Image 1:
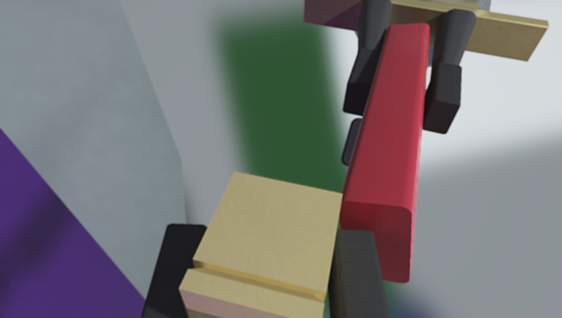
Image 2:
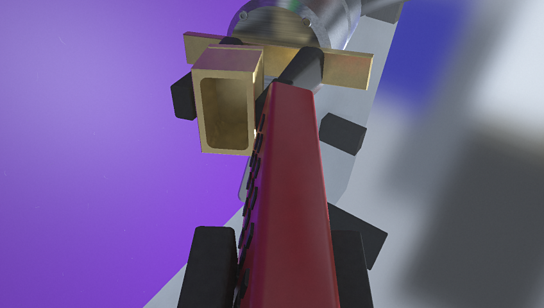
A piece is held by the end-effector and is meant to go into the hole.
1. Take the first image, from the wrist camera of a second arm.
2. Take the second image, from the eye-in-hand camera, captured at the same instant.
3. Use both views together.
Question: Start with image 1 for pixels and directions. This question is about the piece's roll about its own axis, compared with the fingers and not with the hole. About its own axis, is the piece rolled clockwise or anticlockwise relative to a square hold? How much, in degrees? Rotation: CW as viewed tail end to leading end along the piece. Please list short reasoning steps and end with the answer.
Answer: Across its leading end, its midline runs from (342, 240) to (410, 250)
Square in the fingers, that would run from (342, 235) to (409, 255)
So it's rolled about 14° clockwise
Answer: Clockwise, 14°
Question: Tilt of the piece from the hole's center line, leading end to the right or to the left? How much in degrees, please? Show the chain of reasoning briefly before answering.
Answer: Leading end at (375, 245)
50 mm back along its center line: (395, 125)
If it were straight, that would be at (384, 124)
The difference has a component of 11.7 px to the right
At about 3.03 px/mm, that's 11.7 / 3.03 = 3.9 mm
Its tail end leans asin(3.9 / 50) = 4° that way, so its leading end points to the left
Answer: Left, 4°
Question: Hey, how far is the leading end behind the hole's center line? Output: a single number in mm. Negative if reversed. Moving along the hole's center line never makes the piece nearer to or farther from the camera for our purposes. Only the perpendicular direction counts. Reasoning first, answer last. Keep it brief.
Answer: Image 1: leading end at (375, 245), hole at (283, 232)
Image 2: leading end at (282, 121), hole at (225, 116)
Let g be the gap along the axis, d the offset away from image 1's camera, and s the offset to the right in image 1
s ≈ 22.7 mm
In image 1 it looks 3.5 mm out along the axis: 0.82 g - 0.56 d + 0.08 s = 3.5
In image 2 it looks -7.0 mm out along the axis: 0.54 g - 0.78 d - 0.33 s = -7.0
Solving: g = 3.1 mm, d = 1.5 mm
Answer: 1.5
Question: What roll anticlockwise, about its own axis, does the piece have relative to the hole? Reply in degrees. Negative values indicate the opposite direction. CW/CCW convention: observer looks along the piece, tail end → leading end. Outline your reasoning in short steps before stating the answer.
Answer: Across its leading end, its midline runs from (342, 240) to (410, 250)
Matched to the hole, that would run from (342, 235) to (409, 255)
So it's rolled about 14° clockwise
Answer: -14
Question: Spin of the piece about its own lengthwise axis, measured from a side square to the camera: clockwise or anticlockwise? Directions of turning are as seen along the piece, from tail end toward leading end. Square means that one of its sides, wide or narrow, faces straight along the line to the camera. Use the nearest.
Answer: Clockwise
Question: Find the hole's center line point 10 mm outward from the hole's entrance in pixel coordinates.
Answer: (292, 202)
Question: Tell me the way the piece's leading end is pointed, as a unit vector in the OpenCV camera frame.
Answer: [-0.31, 0.66, -0.69]
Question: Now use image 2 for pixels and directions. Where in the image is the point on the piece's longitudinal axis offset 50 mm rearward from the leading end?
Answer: (279, 217)
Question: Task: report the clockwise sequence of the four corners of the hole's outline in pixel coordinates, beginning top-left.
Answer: (199, 77), (246, 79), (248, 150), (207, 147)
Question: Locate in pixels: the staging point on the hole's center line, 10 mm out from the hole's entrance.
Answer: (219, 129)
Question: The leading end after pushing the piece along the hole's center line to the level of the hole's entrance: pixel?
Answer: (282, 117)
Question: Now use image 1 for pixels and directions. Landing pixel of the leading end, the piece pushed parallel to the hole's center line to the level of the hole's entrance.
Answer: (374, 256)
